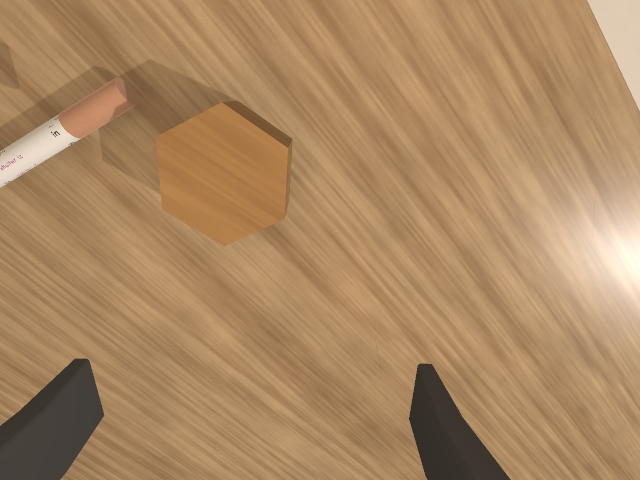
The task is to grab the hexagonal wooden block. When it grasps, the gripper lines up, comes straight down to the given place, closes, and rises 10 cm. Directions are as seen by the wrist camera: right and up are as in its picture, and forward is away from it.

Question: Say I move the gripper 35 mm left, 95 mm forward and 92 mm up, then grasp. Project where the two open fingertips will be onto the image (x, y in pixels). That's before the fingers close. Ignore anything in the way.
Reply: (141, 142) and (301, 146)

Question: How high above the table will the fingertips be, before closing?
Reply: 30 mm

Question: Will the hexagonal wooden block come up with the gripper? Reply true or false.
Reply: true

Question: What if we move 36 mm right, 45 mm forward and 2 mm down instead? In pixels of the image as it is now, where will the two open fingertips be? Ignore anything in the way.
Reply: (259, 346) and (474, 350)
